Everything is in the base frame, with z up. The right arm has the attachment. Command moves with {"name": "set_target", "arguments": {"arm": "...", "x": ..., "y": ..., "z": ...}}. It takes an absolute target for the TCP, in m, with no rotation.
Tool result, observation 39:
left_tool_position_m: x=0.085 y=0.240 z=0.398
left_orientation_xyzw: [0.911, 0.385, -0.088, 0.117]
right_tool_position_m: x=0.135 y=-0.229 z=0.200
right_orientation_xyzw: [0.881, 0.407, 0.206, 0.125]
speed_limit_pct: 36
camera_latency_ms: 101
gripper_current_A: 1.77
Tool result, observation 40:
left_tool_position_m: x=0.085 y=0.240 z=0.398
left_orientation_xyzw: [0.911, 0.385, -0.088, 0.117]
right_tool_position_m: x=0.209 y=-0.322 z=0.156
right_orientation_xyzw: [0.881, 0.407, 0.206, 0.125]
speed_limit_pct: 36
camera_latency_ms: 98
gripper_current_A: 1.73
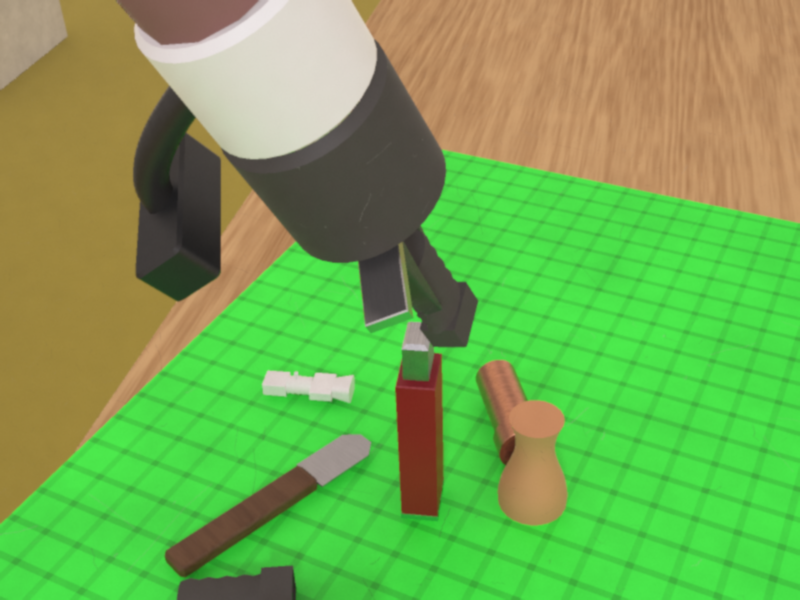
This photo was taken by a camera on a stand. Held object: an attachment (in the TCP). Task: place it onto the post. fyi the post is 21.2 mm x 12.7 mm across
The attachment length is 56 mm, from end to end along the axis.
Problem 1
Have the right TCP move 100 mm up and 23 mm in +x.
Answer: {"name": "set_target", "arguments": {"arm": "right", "x": 0.232, "y": -0.322, "z": 0.256}}
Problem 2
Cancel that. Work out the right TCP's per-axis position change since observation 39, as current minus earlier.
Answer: x=0.074 y=-0.093 z=-0.044
